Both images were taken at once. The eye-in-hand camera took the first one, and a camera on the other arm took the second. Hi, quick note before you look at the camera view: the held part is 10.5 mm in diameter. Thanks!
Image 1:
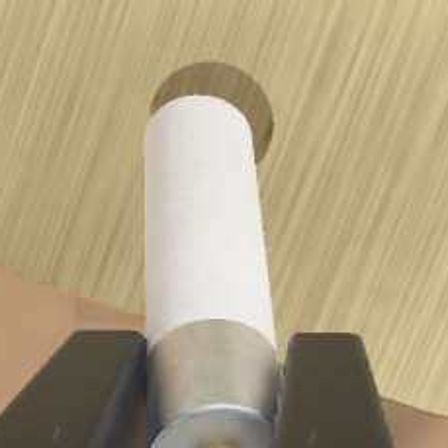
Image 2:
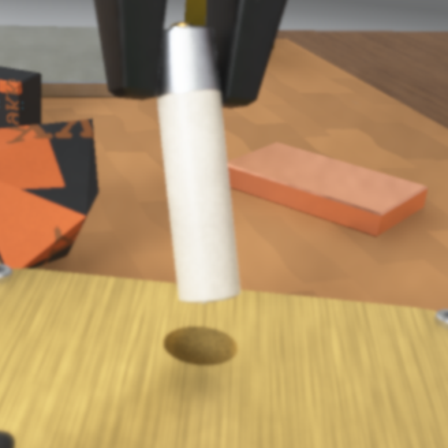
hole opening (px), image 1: (211, 123)
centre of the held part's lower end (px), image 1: (198, 139)
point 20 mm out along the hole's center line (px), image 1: (202, 158)
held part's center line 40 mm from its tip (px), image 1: (215, 421)
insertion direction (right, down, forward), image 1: [-0.11, -0.28, 0.95]
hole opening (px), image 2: (200, 345)
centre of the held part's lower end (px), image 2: (210, 298)
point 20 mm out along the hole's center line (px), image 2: (210, 240)
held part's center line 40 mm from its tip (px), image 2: (184, 56)
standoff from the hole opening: 9.2 mm
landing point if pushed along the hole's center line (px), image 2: (205, 344)
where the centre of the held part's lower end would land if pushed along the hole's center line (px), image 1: (202, 124)

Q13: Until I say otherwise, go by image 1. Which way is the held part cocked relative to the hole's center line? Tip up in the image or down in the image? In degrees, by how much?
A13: up, 23 degrees

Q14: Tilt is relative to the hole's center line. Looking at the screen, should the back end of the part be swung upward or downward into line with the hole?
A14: upward

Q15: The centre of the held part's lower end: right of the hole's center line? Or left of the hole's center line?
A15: left

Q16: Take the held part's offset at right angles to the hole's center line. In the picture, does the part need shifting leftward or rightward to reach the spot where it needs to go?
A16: It needs shifting rightward.

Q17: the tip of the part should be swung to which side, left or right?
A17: right

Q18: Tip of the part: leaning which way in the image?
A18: Left

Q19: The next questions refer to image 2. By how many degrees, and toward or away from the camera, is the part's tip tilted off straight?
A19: 20 degrees, toward the camera.

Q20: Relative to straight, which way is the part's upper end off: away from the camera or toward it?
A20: Its upper end is off away from the camera.

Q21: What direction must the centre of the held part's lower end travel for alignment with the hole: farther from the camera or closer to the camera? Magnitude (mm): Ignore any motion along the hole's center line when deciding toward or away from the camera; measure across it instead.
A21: closer, 0.4 mm

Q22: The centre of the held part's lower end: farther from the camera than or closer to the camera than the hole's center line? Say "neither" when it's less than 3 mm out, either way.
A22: neither
